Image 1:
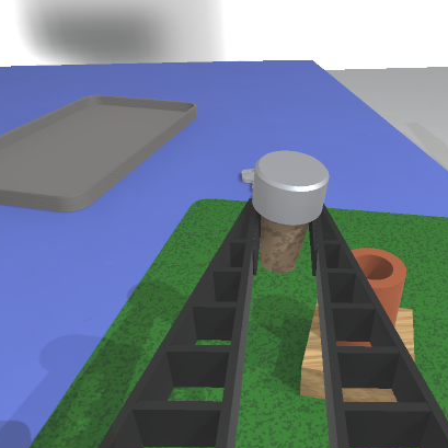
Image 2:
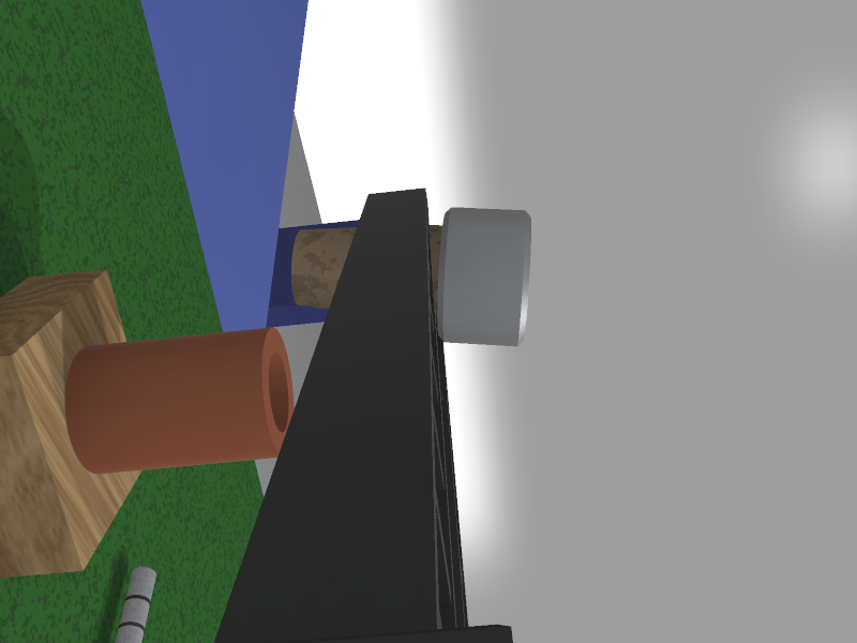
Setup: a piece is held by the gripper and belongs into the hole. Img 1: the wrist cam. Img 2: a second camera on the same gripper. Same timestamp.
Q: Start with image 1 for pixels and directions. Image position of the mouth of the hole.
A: (372, 266)
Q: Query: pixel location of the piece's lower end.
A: (278, 260)
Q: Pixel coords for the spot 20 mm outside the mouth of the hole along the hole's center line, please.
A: (378, 224)
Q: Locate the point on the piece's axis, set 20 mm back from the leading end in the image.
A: (285, 216)
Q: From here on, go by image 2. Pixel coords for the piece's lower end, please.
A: (300, 267)
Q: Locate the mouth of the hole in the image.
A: (279, 391)
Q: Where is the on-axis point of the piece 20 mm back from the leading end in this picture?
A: (417, 273)
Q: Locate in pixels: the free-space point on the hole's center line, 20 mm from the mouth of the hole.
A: (373, 382)
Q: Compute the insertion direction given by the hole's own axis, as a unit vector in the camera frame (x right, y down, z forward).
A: [-0.99, 0.10, 0.06]
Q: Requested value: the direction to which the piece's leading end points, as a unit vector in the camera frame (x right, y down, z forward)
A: [-0.99, -0.06, 0.08]
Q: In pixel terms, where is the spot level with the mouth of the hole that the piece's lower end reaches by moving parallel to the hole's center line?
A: (221, 275)
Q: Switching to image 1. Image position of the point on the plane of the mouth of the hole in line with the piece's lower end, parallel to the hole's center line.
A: (278, 290)
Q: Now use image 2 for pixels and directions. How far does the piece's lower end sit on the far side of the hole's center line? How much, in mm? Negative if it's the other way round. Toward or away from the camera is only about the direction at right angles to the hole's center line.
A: -34.0
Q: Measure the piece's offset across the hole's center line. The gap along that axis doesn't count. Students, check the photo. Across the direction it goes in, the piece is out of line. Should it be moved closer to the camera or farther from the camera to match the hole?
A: Farther
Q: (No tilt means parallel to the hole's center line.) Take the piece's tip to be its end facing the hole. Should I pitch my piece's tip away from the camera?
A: No.
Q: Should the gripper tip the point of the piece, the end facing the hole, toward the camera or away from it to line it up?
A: Toward the camera
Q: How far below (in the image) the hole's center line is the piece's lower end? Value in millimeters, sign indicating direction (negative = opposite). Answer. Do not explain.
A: -22.9
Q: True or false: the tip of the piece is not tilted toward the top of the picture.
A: False
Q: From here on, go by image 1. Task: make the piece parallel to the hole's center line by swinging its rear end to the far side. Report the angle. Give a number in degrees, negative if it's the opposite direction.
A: 5
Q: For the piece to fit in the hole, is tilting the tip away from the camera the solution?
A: No
